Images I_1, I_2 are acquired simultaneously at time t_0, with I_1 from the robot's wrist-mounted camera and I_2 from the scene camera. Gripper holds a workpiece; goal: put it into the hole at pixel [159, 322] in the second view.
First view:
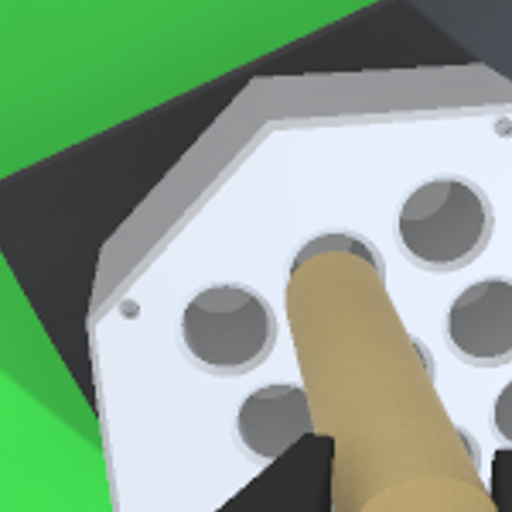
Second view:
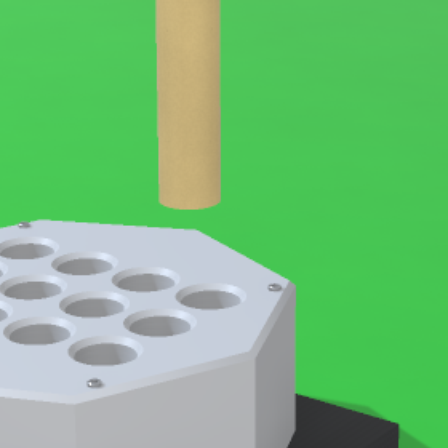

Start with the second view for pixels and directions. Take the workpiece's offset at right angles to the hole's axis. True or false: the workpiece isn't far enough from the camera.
True
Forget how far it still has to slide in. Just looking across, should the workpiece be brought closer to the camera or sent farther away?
farther away
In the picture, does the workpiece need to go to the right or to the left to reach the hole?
It needs to go to the left.
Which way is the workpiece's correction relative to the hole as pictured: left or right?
Left
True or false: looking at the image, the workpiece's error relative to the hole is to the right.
True
